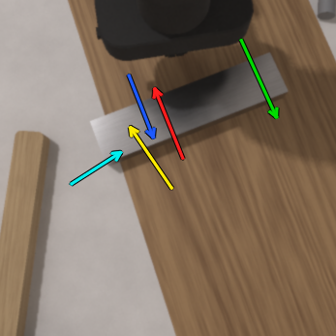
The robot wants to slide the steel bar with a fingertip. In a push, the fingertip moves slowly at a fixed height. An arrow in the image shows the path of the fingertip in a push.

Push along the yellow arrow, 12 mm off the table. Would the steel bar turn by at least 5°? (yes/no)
yes
